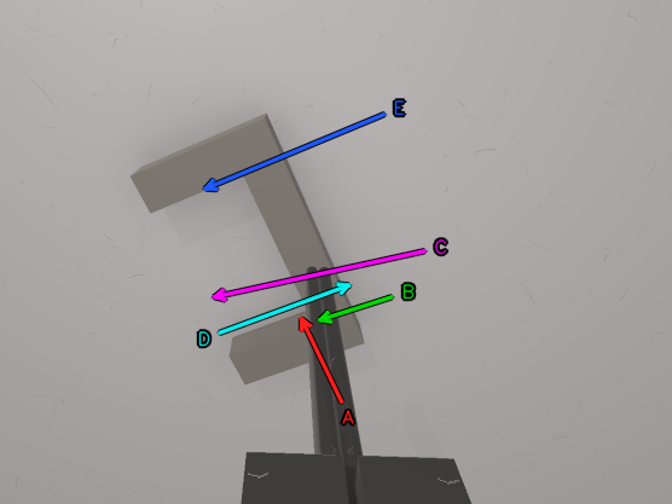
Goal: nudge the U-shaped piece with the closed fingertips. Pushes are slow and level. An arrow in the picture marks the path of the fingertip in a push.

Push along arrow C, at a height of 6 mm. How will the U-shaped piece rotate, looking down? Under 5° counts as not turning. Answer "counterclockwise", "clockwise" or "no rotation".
clockwise
